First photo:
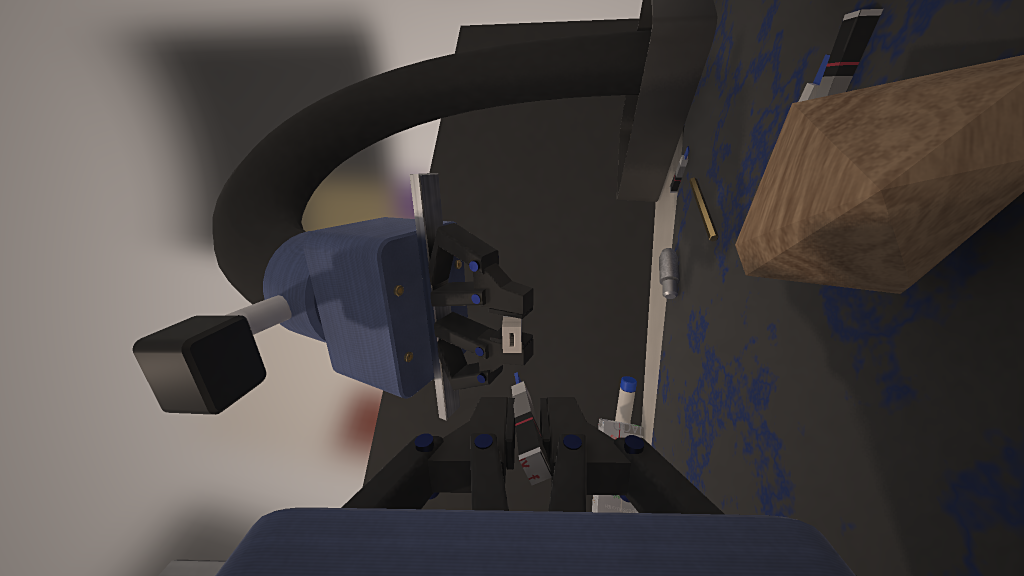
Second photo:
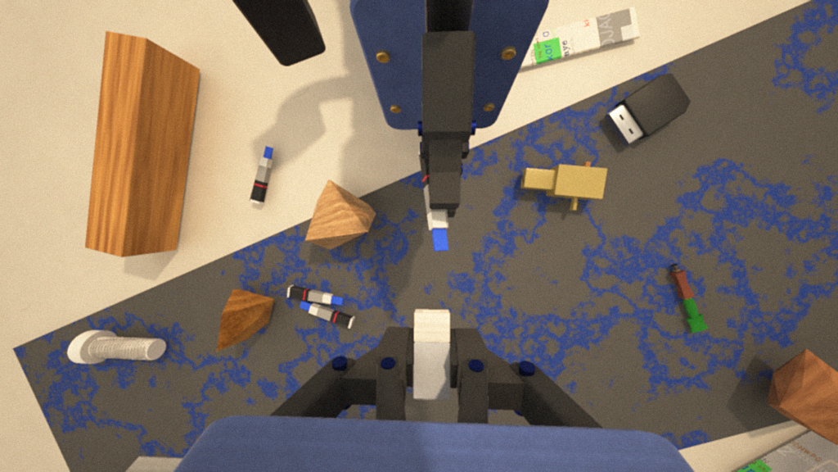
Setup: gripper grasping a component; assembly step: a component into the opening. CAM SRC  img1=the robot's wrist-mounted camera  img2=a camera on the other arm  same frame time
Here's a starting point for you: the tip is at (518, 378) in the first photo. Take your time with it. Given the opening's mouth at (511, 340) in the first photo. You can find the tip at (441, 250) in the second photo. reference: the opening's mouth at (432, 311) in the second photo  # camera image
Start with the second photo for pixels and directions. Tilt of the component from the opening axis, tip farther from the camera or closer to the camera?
Closer
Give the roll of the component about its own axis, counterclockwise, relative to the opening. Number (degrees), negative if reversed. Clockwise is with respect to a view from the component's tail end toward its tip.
21
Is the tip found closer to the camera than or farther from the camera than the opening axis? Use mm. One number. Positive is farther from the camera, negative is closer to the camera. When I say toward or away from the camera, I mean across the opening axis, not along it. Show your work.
The second photo: tip at (441, 250), opening at (432, 311)
The first photo: tip at (518, 378), opening at (511, 340)
Let g be the gap along the axis, d the offset away from the second photo's camera, and s the offset to the right in the second photo
s ≈ 3.4 mm
In the second photo it looks 22.3 mm out along the axis: 0.99 g + 0.16 d = 22.3
In the first photo it looks 3.5 mm across the axis (right is positive): 1.0 d + 0.07 s = 3.5
Solving: g = 22.0 mm, d = 3.3 mm
=> 3.3
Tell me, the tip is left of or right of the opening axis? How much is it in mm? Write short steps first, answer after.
Tip at (441, 250), opening at (432, 311)
Gap along the axis ≈ 22.1 mm
Pushed straight in, it lands at (441, 310)
Its miss has a component of 9.2 px right
Scale that way ≈ 2.73 px/mm
Offset = 9.2 / 2.73 = 3.4 mm
=> 3.4 mm right
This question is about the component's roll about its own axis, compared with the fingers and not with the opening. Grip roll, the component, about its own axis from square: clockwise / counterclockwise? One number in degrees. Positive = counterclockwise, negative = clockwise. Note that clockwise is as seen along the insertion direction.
21
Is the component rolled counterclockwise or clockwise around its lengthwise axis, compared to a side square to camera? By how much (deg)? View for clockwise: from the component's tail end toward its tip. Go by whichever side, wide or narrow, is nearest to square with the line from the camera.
Can't tell exactly from this view: somewhere between 1° clockwise and 31° counterclockwise. A closer look or another angle would help.
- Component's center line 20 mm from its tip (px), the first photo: (525, 411)
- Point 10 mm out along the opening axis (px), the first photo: (510, 352)
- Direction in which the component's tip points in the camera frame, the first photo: [-0.08, -0.24, 0.97]
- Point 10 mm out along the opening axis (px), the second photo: (432, 283)
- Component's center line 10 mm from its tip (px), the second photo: (438, 225)
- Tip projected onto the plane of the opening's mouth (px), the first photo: (519, 347)
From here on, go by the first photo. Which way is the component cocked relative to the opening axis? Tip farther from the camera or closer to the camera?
Farther
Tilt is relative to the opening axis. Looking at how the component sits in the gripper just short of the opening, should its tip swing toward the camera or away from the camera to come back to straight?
Its tip should swing 7° toward the camera.
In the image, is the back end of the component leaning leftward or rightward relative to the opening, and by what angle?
Rightward, 6°
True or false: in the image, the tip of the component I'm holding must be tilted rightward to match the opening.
True
